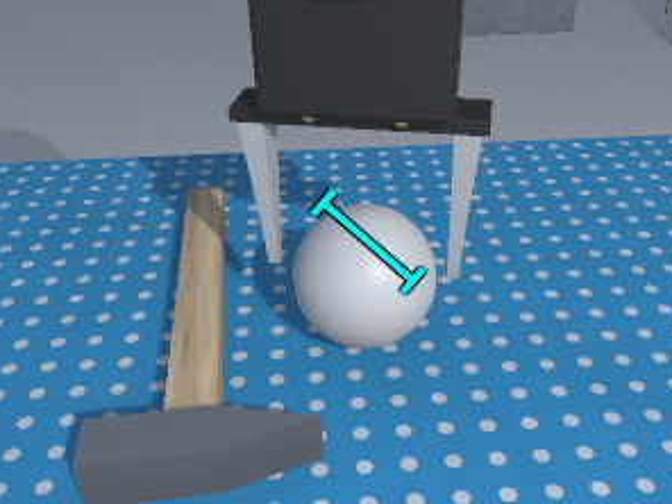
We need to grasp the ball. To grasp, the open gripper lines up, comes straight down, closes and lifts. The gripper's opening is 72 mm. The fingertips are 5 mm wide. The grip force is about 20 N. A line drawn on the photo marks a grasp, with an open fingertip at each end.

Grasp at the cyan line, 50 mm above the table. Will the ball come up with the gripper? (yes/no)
no
